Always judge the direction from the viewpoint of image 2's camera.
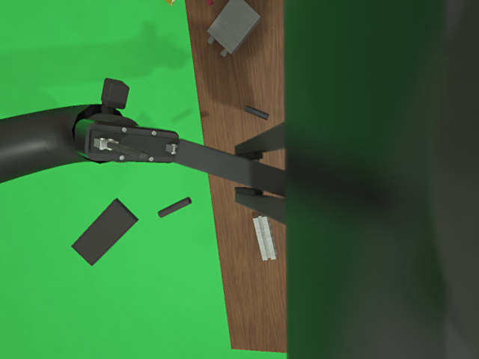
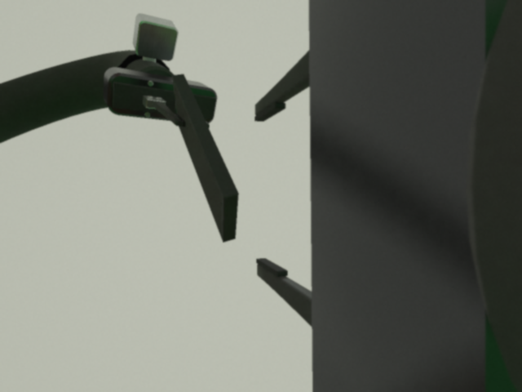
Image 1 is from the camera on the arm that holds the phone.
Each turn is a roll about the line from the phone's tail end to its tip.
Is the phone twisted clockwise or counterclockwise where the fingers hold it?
Counterclockwise
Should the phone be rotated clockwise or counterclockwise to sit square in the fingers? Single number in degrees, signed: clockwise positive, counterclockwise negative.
18
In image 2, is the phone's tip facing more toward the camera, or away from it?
Toward
